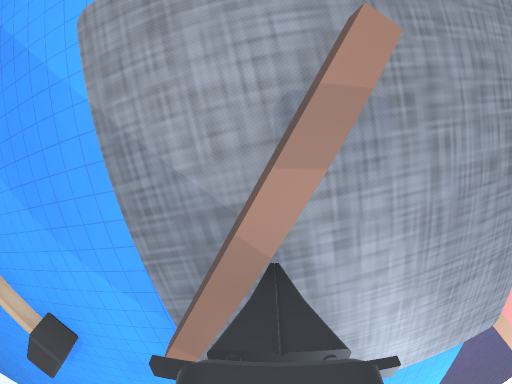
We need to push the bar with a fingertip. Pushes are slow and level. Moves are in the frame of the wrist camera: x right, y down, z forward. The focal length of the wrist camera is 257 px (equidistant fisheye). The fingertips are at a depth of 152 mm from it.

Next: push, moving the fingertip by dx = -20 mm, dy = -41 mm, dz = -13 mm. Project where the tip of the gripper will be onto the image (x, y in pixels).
(239, 209)

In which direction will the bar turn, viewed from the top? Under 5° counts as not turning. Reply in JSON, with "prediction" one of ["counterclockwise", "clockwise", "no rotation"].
{"prediction": "no rotation"}
